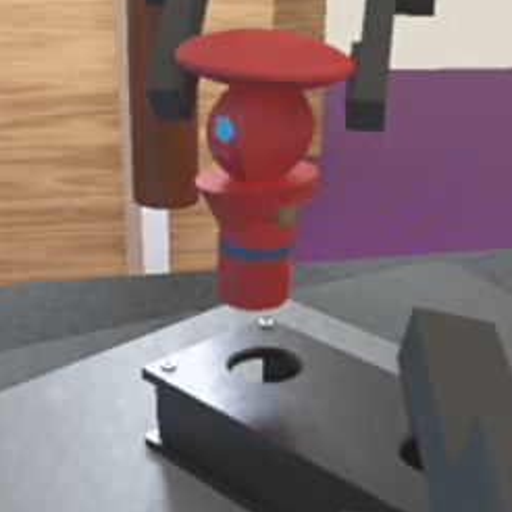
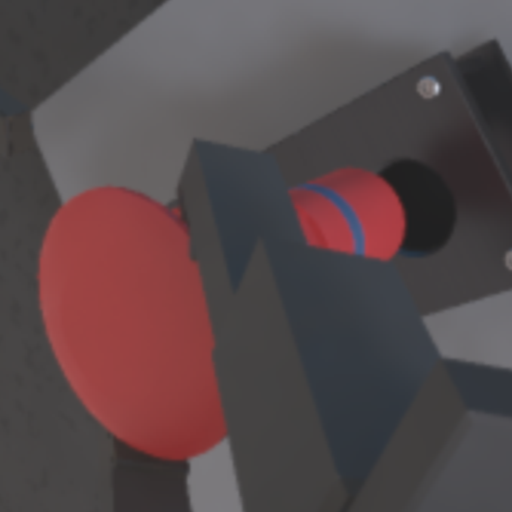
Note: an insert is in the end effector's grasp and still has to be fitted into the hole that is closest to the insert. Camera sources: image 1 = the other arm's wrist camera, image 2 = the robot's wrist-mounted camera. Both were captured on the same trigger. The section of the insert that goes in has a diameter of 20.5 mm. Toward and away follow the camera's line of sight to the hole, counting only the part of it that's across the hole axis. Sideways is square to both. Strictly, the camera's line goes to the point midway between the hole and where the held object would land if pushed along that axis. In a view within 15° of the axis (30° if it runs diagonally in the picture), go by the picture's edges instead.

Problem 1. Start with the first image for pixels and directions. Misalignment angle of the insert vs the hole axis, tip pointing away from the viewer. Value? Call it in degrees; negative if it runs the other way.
0

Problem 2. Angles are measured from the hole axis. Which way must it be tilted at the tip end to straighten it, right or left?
right

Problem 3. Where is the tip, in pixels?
(252, 296)

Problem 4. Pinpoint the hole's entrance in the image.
(265, 364)

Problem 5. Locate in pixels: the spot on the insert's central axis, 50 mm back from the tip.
(261, 120)

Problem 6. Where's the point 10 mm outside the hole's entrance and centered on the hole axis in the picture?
(265, 333)

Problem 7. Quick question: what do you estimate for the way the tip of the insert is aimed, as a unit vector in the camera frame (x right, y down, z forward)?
[-0.08, 0.90, 0.42]

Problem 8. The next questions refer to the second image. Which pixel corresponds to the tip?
(360, 215)

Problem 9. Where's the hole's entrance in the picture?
(406, 207)

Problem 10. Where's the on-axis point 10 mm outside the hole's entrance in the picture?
(383, 218)

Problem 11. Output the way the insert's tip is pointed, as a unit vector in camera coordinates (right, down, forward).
[0.74, -0.23, 0.63]

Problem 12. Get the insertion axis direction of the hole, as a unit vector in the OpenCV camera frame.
[0.73, -0.19, 0.65]

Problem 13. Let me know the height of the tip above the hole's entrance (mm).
22 mm

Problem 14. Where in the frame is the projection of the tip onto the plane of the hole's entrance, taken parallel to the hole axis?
(413, 192)

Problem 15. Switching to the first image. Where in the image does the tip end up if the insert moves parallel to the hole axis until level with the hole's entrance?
(251, 363)
